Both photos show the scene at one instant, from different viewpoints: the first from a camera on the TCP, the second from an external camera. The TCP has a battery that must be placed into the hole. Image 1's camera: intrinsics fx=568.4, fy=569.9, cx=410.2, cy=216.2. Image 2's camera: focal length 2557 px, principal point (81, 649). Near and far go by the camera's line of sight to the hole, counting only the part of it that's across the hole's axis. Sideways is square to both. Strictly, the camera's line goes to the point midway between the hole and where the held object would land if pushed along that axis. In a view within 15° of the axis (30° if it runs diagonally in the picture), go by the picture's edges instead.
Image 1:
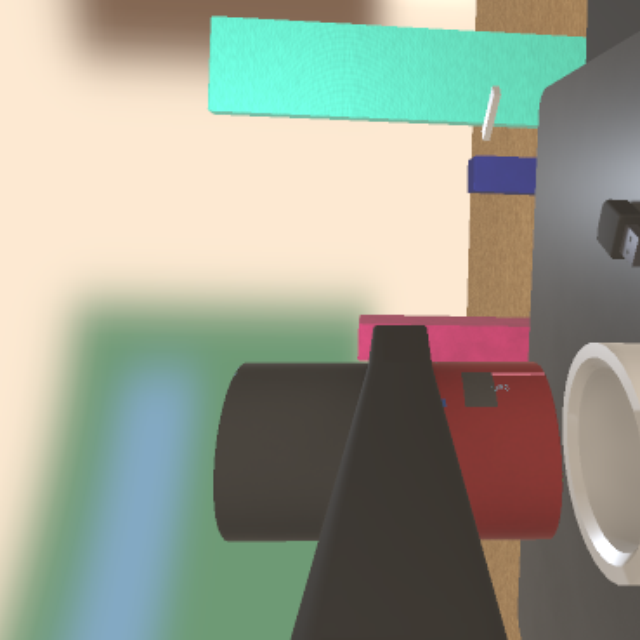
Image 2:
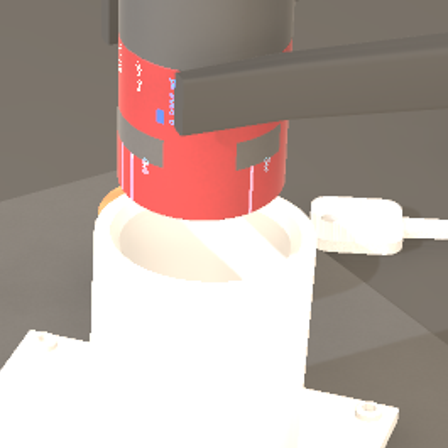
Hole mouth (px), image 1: (599, 454)
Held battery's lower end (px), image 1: (540, 446)
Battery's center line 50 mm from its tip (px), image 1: (293, 446)
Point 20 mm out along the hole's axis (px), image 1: (503, 454)
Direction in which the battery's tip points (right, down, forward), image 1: [1.00, 0.00, 0.02]
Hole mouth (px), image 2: (205, 233)
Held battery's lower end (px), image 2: (201, 177)
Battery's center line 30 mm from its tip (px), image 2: (205, 39)
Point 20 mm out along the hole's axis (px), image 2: (211, 142)
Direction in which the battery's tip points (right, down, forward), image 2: [0.00, 0.75, 0.67]
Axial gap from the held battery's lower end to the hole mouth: 12.1 mm
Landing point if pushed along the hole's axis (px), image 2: (197, 231)
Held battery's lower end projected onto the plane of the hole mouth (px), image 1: (598, 446)
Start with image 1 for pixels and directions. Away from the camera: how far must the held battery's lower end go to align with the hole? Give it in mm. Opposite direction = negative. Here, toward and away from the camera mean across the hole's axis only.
-0.3
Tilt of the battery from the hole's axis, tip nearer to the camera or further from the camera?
Nearer
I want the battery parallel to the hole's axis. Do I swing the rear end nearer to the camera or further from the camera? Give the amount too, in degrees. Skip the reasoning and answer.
Nearer, 3.6°
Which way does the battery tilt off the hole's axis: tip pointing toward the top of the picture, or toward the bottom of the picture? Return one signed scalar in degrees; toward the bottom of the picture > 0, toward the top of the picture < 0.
-0.3
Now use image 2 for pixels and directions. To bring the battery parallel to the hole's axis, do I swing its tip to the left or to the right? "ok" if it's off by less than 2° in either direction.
ok
